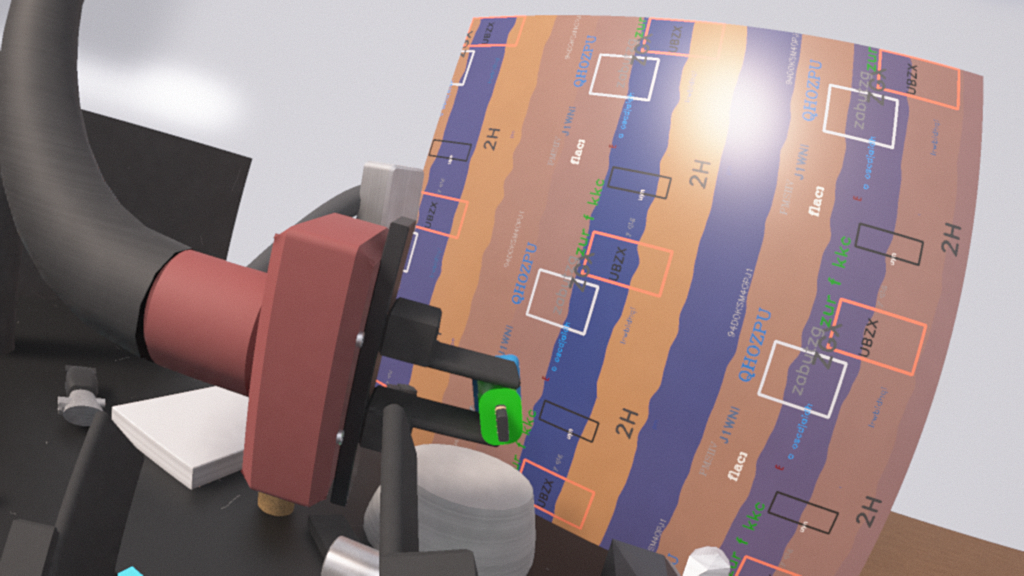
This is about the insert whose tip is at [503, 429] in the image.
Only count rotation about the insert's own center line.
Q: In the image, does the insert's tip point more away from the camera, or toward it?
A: Toward
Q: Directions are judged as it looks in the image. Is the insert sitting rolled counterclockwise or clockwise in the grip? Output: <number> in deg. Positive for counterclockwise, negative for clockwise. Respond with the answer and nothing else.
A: 20.1
